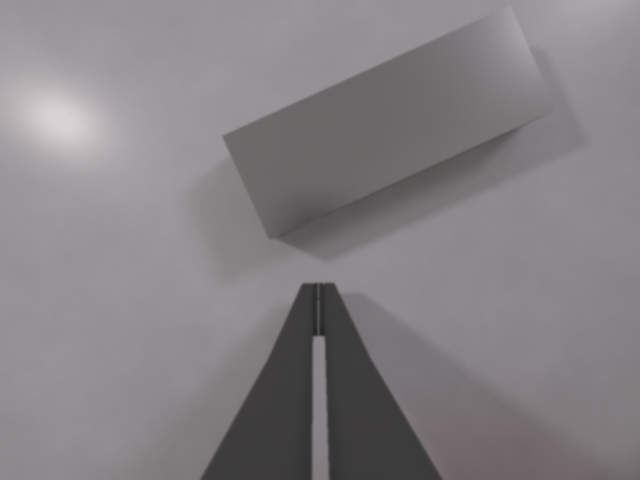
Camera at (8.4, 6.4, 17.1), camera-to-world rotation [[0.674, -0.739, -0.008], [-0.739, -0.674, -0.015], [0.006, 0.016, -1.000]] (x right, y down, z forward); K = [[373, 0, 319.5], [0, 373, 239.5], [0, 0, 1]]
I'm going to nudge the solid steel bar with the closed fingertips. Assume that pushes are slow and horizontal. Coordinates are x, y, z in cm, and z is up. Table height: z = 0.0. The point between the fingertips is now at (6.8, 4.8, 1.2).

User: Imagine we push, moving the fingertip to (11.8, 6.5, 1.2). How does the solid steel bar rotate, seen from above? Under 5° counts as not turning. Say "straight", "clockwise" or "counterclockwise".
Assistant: clockwise

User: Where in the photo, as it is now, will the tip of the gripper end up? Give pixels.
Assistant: (369, 171)
